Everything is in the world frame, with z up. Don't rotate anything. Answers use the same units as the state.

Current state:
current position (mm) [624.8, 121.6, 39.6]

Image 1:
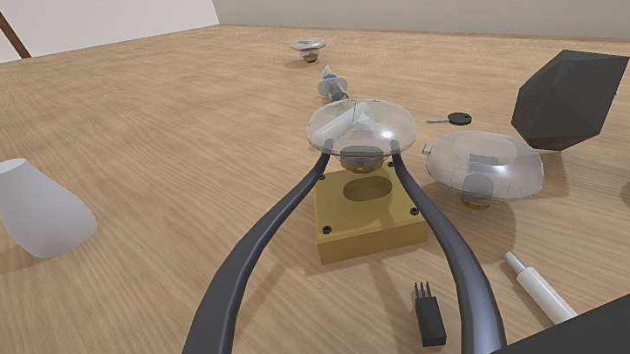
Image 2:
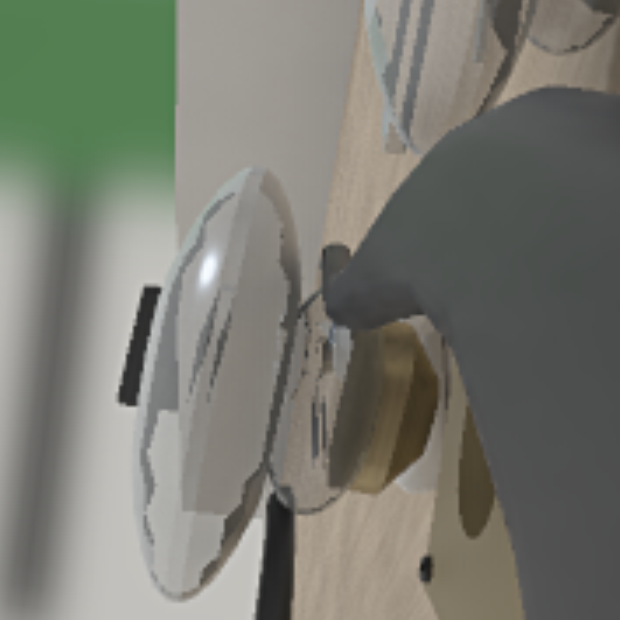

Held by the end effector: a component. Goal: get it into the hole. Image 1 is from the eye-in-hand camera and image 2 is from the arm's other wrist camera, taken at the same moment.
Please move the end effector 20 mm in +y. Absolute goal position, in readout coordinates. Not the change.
[624.8, 141.6, 39.6]
